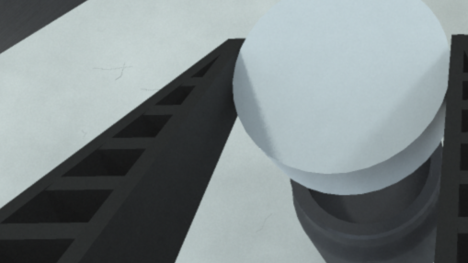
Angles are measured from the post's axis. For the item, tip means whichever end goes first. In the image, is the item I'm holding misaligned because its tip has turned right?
Yes

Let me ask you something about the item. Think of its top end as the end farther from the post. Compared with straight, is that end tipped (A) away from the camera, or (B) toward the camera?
A

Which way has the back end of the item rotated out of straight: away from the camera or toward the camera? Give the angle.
Away from the camera, 1.7°

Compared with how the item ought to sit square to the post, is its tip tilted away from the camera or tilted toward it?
Toward it

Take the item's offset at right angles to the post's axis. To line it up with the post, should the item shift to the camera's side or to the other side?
the camera's side
